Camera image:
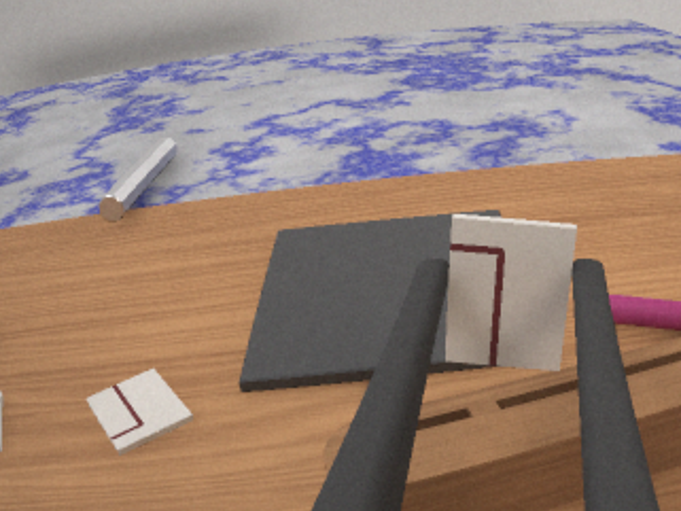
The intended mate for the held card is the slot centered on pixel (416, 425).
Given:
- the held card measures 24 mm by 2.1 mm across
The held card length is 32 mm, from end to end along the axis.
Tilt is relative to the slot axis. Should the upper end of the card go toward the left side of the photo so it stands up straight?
Yes
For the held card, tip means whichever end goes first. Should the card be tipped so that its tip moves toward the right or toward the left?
Its tip should move toward the right.
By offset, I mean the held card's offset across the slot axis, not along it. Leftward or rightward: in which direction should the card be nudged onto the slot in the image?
Leftward
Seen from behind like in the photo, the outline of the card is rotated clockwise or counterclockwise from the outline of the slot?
clockwise
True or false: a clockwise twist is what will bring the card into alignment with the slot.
False
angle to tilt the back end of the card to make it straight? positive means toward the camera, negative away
+3°
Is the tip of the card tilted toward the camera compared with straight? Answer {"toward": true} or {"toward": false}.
{"toward": true}
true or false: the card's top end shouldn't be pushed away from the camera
true
